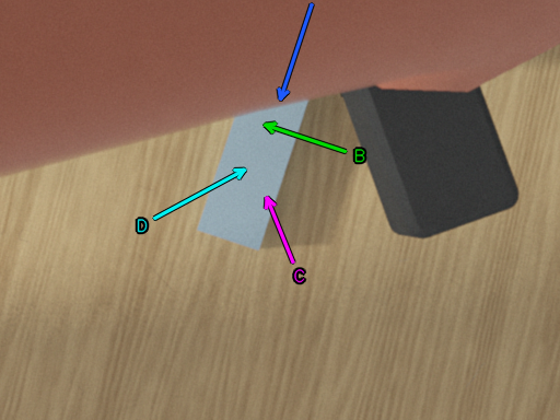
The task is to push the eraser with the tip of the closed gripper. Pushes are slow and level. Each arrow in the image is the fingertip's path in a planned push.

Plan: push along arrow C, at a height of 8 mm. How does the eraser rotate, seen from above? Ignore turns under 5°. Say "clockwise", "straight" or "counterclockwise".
clockwise
